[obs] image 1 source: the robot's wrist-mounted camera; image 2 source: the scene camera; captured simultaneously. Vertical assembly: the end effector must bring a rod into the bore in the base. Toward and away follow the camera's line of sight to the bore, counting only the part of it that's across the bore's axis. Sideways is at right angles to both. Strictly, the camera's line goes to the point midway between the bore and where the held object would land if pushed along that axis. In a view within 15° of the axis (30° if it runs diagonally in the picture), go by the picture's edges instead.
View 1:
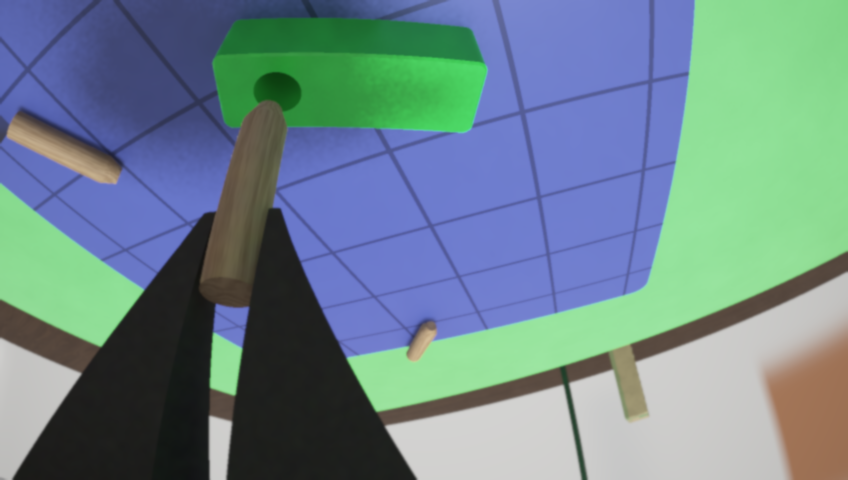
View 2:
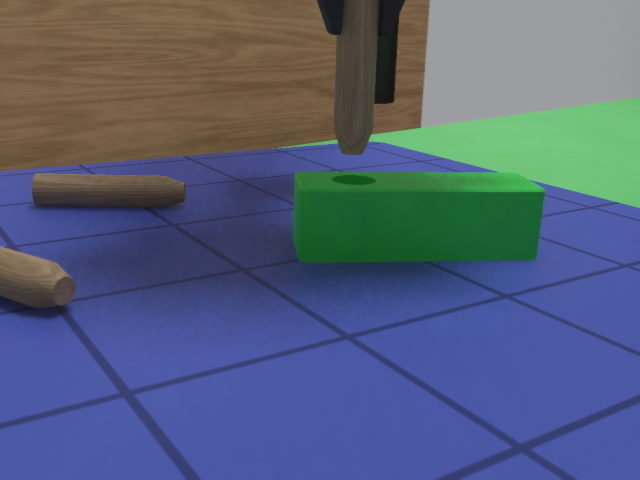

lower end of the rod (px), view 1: [269, 110]
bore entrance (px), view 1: [277, 92]
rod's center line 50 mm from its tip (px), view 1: [234, 265]
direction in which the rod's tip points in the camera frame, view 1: [-0.08, -0.82, 0.57]
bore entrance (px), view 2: [353, 179]
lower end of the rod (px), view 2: [352, 152]
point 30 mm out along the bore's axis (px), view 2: [358, 85]
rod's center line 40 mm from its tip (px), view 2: [357, 22]
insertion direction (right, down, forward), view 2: [-0.03, 0.95, 0.30]
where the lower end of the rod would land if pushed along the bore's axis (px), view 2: [351, 179]
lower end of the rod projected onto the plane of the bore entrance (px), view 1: [274, 92]
